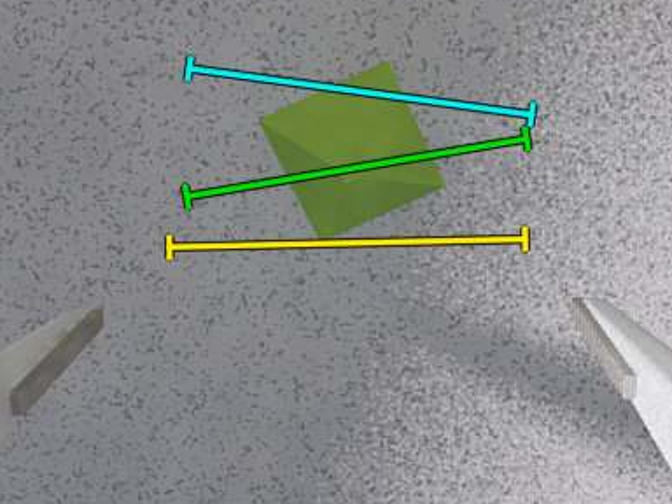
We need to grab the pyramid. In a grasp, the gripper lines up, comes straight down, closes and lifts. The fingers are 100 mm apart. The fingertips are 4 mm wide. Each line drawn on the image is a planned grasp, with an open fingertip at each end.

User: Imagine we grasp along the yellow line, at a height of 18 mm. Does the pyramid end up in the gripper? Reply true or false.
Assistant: false
